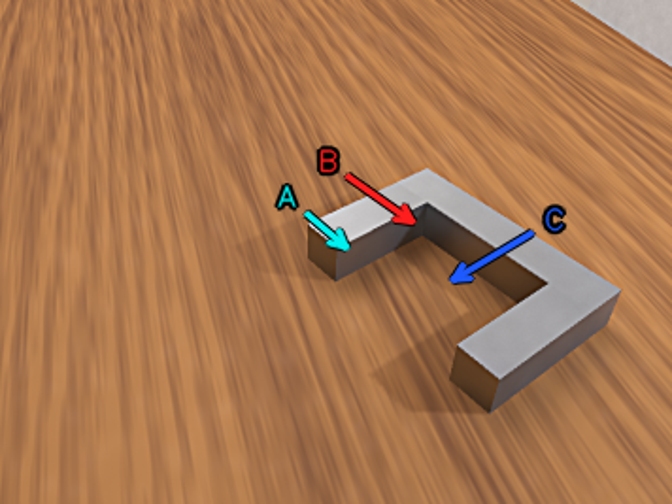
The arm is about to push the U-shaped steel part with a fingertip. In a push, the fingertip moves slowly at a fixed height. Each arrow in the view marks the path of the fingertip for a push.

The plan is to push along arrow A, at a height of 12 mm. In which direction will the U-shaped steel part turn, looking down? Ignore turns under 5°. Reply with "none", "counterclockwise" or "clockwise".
counterclockwise
